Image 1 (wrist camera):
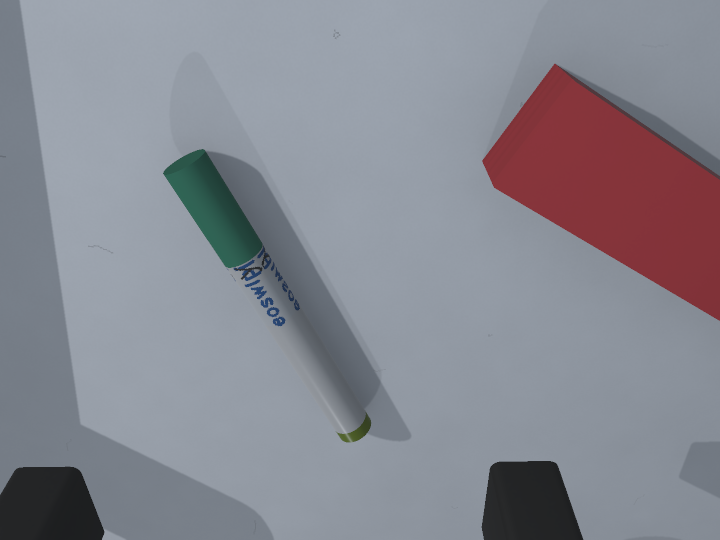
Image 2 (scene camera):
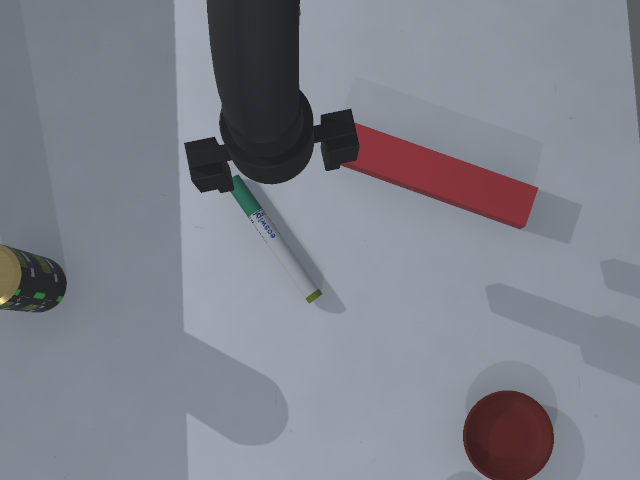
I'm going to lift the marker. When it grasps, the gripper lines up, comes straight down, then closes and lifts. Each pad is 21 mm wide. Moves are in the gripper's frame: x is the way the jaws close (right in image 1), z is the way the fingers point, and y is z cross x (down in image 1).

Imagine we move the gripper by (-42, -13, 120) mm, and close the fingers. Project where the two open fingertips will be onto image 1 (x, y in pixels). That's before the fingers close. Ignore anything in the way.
(93, 187) and (309, 183)

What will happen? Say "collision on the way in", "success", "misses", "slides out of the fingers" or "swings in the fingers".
success
